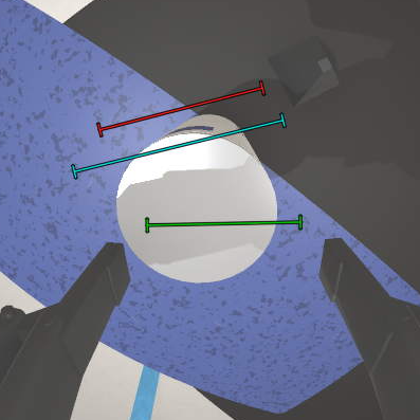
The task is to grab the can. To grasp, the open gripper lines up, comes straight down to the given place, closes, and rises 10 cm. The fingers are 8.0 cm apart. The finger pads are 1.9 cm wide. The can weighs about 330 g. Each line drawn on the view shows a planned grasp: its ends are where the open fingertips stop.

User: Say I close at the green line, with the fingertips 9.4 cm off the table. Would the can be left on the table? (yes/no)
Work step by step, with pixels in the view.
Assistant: Open fingertips: (147, 225) and (300, 222)
Way in: a finger hits the can at (132, 249).
Answer: yes
